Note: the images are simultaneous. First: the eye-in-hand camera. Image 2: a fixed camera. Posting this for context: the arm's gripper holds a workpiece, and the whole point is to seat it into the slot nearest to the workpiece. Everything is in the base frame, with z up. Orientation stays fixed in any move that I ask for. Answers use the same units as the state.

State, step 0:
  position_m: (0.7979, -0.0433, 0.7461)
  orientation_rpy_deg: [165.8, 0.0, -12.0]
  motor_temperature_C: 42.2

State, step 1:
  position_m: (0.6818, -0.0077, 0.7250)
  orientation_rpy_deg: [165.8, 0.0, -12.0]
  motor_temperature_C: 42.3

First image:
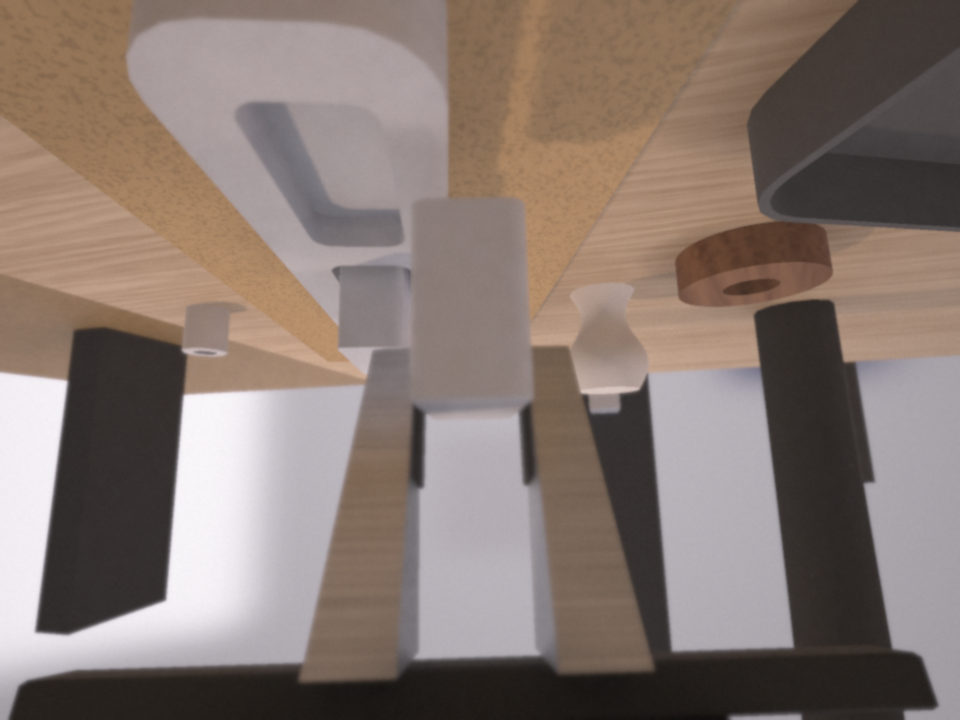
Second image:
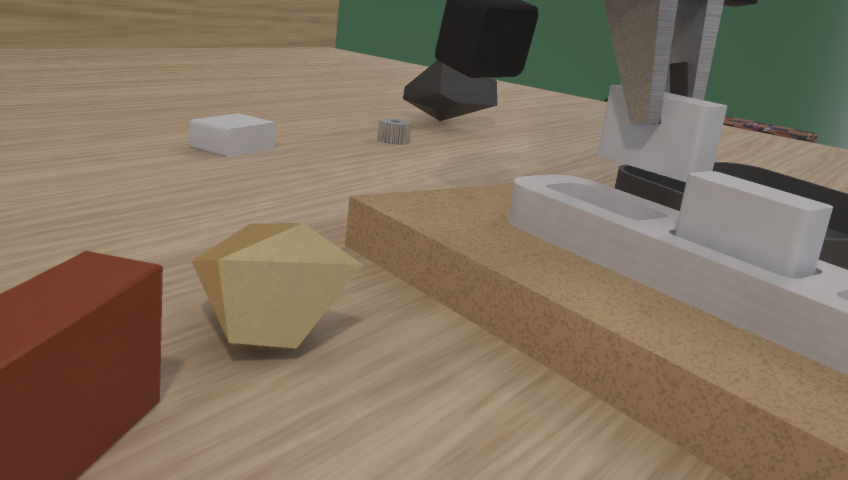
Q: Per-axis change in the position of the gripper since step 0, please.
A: (-0.1161, 0.0356, -0.0211)
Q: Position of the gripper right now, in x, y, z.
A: (0.6818, -0.0077, 0.7250)
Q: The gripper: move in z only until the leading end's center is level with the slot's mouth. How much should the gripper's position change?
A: (0.0000, 0.0000, -0.0109)
